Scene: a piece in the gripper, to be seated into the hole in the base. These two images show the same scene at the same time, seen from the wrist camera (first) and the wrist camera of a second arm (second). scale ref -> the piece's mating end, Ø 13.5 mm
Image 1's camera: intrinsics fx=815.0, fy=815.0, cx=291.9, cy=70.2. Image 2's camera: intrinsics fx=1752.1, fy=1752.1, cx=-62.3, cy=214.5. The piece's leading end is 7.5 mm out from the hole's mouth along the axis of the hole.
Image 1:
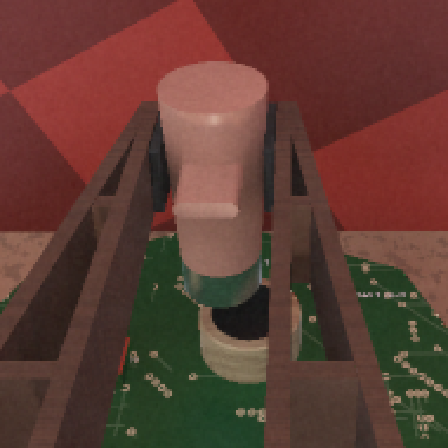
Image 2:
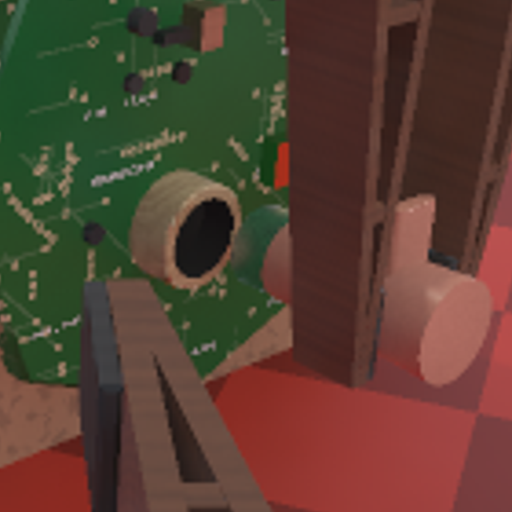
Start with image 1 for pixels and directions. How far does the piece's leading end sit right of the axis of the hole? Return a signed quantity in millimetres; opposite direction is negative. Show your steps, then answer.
Leading end at (222,281), hole at (250,310)
Gap along the axis ≈ 7.5 mm
Pushed straight in, it lands at (224,313)
Its miss has a component of 26.0 px left
Scale that way ≈ 5.67 px/mm
Offset = 26.0 / 5.67 = 4.6 mm
Final answer: -4.6
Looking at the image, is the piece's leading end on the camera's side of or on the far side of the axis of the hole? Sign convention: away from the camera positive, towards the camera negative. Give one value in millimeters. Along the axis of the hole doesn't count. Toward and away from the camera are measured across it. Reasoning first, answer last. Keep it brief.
Image 1: leading end at (222,281), hole at (250,310)
Image 2: leading end at (258,243), hole at (204,238)
Let g be the gap along the axis, d the offset away from image 1's camera, and s the offset to the right in image 1
s ≈ -4.6 mm
In image 1 it looks 5.1 mm out along the axis: 0.72 g + 0.69 d + 0.01 s = 5.1
In image 2 it looks -3.0 mm across the axis (down is positive): 0.81 d + 0.58 s = -3.0
Solving: g = 7.5 mm, d = -0.4 mm
Final answer: -0.4
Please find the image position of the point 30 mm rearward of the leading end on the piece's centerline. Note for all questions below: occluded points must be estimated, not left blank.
(215,132)
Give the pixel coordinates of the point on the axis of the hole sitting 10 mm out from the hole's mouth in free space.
(248,267)
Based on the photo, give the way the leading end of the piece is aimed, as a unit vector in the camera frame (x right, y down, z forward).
[0.00, 0.89, 0.46]
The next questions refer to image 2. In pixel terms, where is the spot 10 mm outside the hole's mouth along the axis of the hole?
(250,259)
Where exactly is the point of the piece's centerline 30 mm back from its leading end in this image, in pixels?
(410,311)
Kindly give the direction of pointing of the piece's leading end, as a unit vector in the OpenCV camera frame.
[-0.62, -0.33, 0.71]
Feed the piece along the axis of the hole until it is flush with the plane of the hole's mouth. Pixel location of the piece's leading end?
(223,227)
